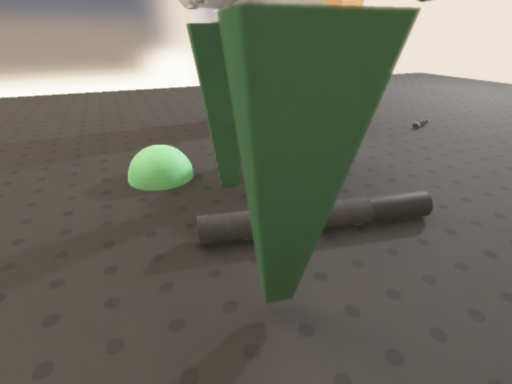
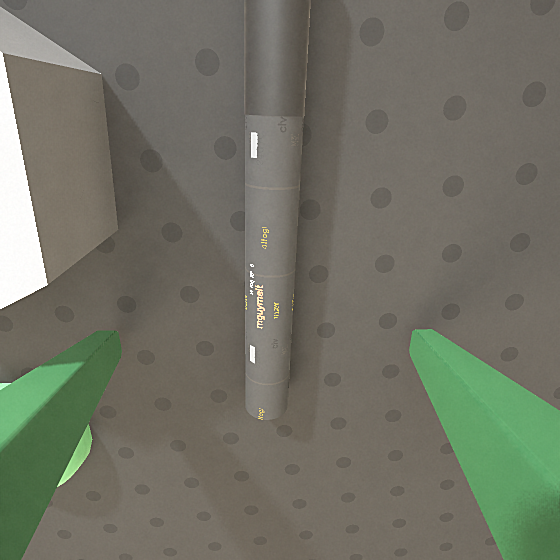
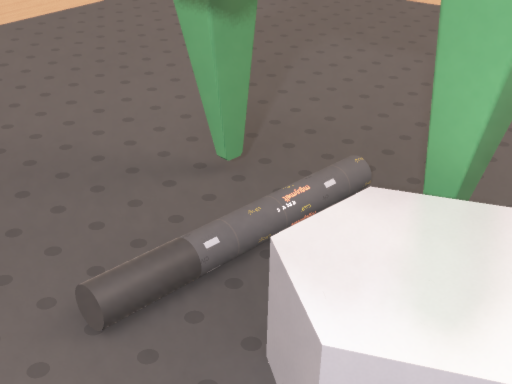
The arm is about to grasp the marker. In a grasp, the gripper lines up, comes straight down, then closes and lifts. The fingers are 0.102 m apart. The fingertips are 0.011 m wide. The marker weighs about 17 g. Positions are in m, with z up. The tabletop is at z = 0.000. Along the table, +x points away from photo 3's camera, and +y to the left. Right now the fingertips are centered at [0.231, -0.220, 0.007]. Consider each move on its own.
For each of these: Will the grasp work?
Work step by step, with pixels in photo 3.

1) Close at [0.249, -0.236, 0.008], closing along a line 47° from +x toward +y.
Open fingertips: [268, 141] and [455, 215]
Their height above the table: 0.008 m
Way in: clear.
The fingers overlap it by 0.009 m from their tips.
Width at the pads: 0.015 m
Once gripped, the pads press on it head-on.
Weight: about 17 g
Center of mass: [245, 228], 0.068 m horizontally from the middle of where it's gripped
The pads can hold that.
Answer: Yes.

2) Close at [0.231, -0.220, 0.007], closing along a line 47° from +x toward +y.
Open fingertips: [234, 158] and [424, 240]
Their height above the table: 0.007 m
Way in: clear.
The fingers overlap it by 0.009 m from their tips.
Width at the pads: 0.015 m
Once gripped, the pads press on it head-on.
Weight: about 17 g
Center of mass: [245, 228], 0.043 m horizontally from the middle of where it's gripped
The pads can hold that.
Answer: Yes.

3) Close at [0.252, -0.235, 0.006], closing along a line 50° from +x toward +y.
Open fingertips: [261, 142] and [452, 210]
Their height above the table: 0.006 m
Way in: clear.
The fingers overlap it by 0.010 m from their tips.
Width at the pads: 0.016 m
Once gripped, the pads press on it head-on.
Weight: about 17 g
Center of mass: [245, 228], 0.068 m horizontally from the middle of where it's gripped
The pads can hold that.
Answer: Yes.

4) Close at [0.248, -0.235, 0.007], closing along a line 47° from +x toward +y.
Open fingertips: [265, 143] and [451, 217]
Their height above the table: 0.007 m
Way in: clear.
The fingers overlap it by 0.009 m from their tips.
Width at the pads: 0.015 m
Once gripped, the pads press on it head-on.
Weight: about 17 g
Center of mass: [245, 228], 0.067 m horizontally from the middle of where it's gripped
The pads can hold that.
Answer: Yes.
